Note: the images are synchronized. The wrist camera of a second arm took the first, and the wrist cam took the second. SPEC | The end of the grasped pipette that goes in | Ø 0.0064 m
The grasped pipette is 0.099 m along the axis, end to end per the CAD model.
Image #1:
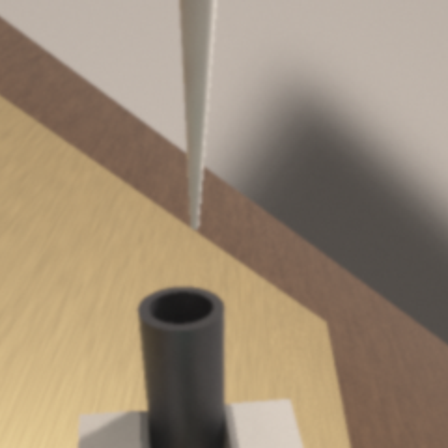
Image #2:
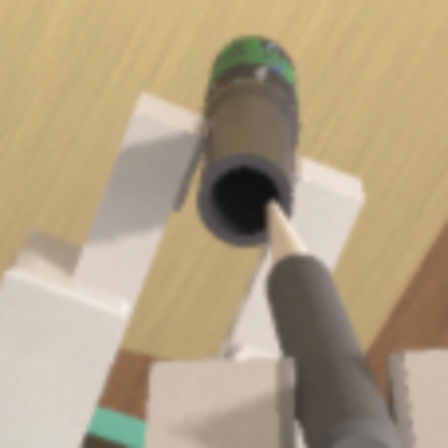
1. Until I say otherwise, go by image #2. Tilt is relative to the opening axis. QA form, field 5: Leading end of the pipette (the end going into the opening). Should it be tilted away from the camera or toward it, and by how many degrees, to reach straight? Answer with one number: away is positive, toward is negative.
-3°
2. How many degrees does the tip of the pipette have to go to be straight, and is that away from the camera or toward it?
3°, toward the camera
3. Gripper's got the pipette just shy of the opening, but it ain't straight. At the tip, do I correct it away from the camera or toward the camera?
Toward
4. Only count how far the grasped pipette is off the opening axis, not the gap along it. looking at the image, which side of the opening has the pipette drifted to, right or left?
right
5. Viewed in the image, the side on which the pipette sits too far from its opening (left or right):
Right
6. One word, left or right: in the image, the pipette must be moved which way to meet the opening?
left
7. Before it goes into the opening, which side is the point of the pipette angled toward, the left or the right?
It's angled toward the left.
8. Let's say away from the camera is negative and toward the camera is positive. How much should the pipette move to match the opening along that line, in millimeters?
-3 mm
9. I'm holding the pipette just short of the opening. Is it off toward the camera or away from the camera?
It's off toward the camera.
